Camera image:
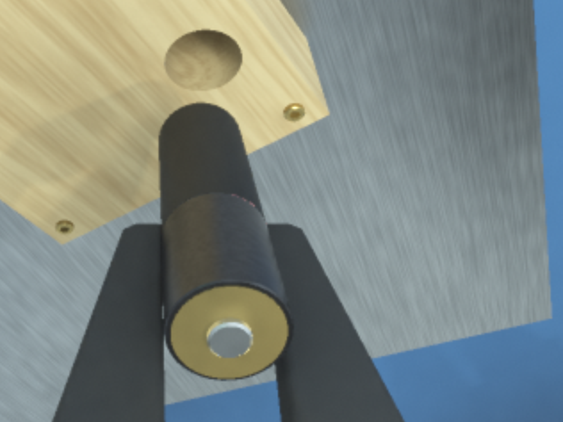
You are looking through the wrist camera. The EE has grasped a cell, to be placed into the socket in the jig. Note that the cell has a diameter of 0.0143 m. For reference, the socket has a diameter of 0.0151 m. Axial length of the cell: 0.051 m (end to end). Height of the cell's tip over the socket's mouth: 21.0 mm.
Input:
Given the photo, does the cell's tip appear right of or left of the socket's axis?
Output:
left
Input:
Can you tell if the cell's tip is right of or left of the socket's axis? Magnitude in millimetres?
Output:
left, 2.4 mm
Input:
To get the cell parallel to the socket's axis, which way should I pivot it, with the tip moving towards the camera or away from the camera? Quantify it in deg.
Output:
towards, 19.5°
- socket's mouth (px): (203, 61)
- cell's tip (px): (199, 140)
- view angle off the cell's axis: 25.6°
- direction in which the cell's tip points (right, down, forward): [0.00, -0.44, 0.90]
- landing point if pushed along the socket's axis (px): (190, 63)
